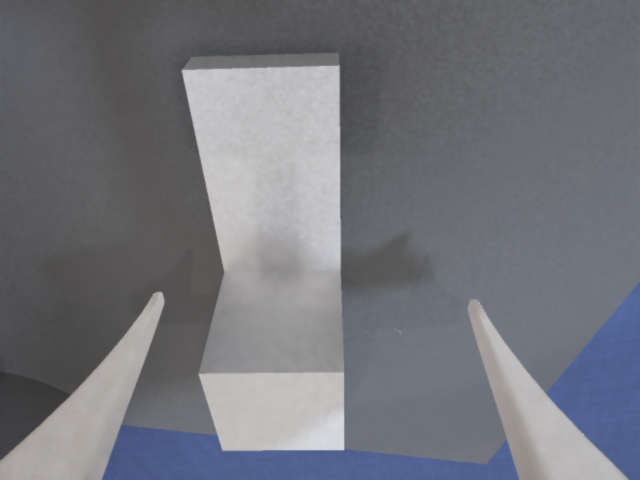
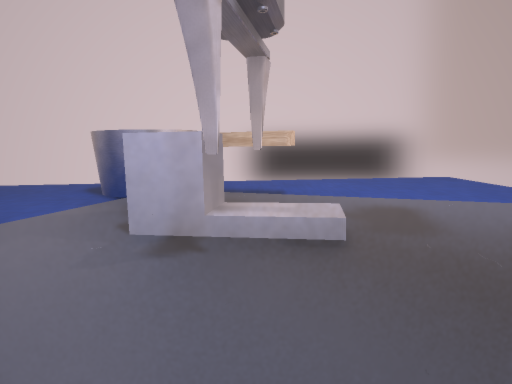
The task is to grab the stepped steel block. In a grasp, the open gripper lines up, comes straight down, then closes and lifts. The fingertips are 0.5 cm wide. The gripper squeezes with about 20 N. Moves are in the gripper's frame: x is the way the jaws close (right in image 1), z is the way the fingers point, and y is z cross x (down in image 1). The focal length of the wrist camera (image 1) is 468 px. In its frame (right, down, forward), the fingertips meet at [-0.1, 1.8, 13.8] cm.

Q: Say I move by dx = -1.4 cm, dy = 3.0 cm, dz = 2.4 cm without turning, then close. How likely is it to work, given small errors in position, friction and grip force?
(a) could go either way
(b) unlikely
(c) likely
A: c

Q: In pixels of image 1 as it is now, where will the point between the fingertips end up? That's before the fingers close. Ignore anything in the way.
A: [280, 309]

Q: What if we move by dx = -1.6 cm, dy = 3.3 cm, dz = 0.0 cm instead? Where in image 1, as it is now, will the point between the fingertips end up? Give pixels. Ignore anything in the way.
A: [266, 369]

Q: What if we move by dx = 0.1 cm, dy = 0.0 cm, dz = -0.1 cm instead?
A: [321, 301]

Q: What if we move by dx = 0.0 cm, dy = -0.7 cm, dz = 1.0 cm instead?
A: [317, 260]

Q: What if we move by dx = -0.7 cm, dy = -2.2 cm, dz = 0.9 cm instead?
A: [293, 221]

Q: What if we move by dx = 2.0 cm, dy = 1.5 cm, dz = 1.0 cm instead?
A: [375, 312]

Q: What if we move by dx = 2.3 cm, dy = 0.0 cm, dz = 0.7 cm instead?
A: [391, 285]

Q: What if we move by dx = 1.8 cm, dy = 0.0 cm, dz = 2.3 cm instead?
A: [371, 251]
